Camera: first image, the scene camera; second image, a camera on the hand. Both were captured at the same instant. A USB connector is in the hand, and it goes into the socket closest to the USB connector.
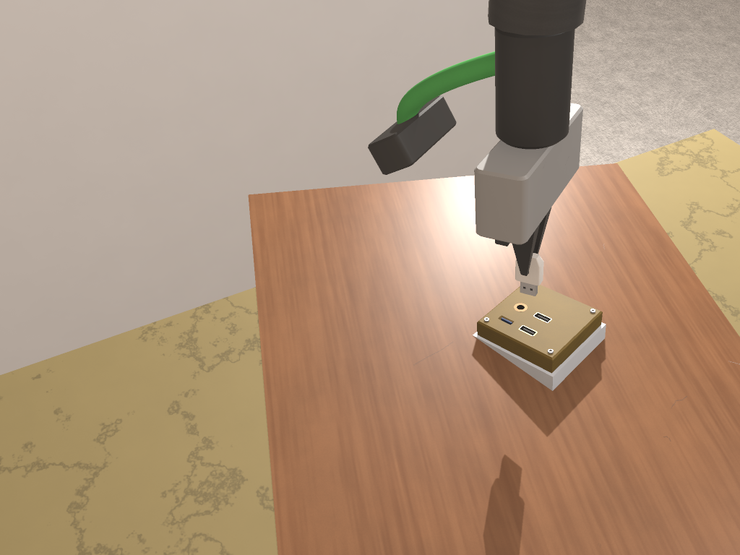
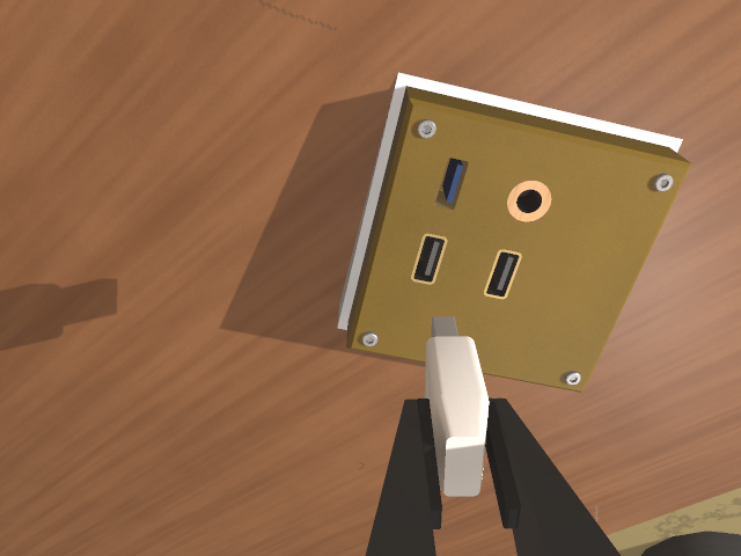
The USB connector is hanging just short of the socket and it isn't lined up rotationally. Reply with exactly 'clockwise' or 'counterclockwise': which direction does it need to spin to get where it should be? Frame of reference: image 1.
clockwise
